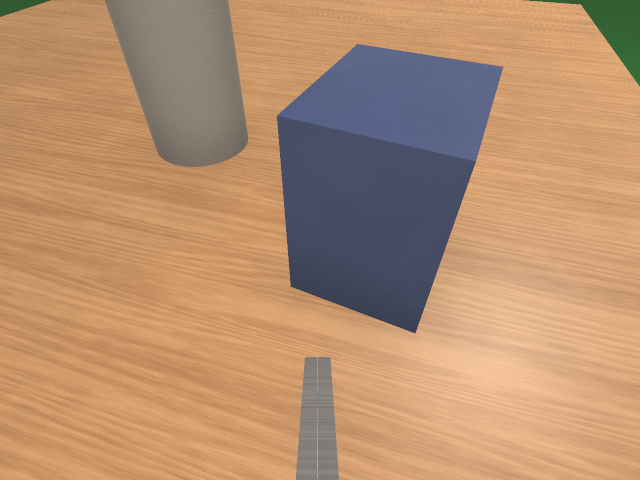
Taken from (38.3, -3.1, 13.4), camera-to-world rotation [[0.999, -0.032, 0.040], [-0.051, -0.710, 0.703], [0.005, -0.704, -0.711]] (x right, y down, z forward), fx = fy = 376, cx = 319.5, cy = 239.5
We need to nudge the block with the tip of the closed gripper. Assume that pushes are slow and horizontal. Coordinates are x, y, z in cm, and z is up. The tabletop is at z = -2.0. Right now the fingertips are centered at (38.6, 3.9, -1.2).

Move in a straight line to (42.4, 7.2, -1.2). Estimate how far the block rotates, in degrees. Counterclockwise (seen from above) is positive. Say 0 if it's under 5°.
10

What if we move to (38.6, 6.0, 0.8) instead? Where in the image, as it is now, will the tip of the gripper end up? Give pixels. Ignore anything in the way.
(315, 298)

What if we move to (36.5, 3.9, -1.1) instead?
(264, 372)

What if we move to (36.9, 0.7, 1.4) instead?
(262, 435)
